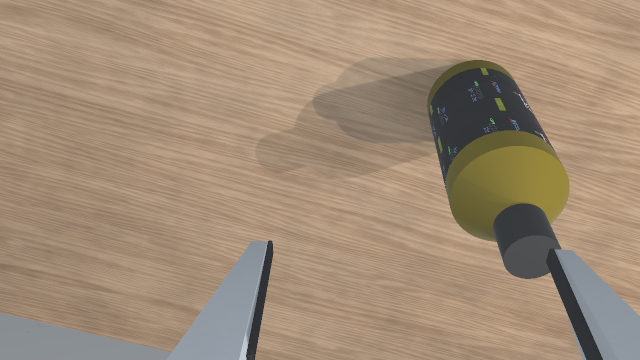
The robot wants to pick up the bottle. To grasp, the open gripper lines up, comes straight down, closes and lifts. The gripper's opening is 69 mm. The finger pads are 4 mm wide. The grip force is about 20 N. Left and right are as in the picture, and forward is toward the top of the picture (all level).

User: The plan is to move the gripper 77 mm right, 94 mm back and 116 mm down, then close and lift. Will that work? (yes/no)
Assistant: yes

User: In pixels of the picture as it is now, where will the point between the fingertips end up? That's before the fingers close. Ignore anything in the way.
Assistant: (528, 250)

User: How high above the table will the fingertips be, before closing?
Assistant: 168 mm

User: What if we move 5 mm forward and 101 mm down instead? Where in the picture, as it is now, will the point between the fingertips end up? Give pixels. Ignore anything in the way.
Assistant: (389, 74)

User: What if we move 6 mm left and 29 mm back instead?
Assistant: (379, 330)
